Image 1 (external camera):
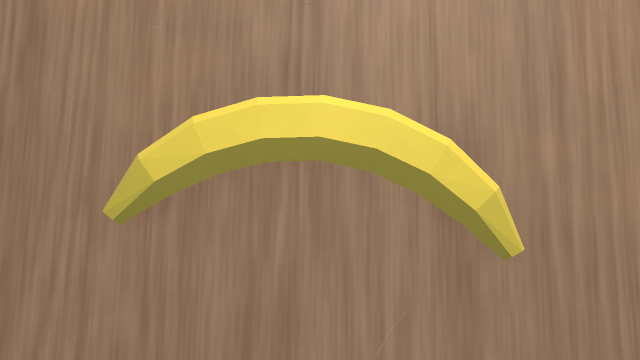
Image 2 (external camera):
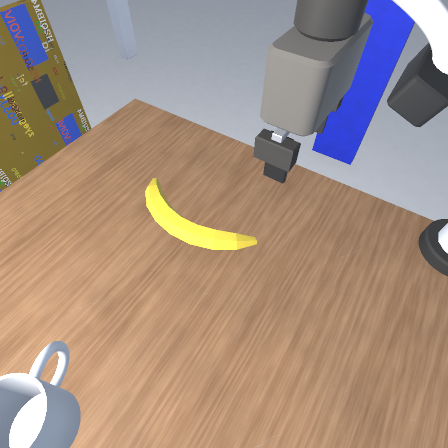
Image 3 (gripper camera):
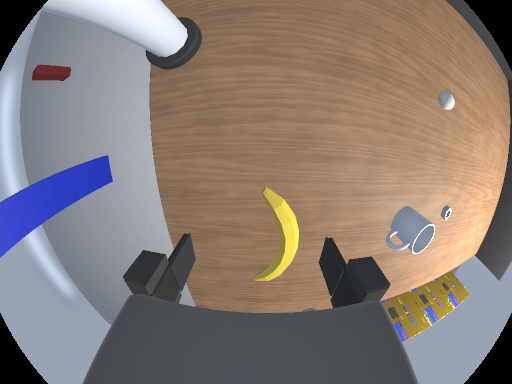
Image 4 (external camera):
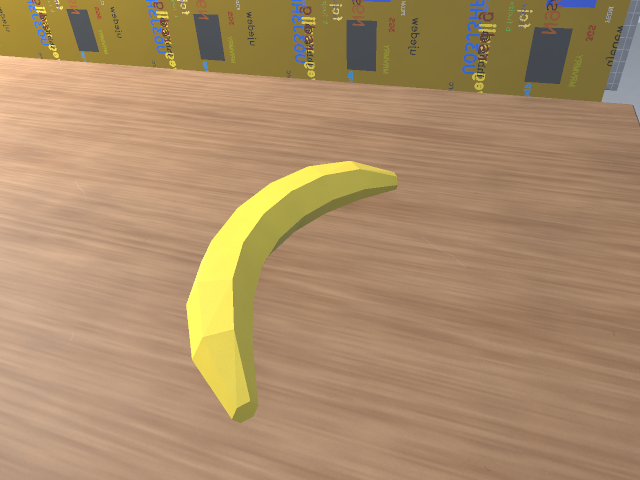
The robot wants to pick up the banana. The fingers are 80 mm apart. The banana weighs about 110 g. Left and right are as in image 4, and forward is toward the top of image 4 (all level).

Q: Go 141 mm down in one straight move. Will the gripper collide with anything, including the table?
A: No.
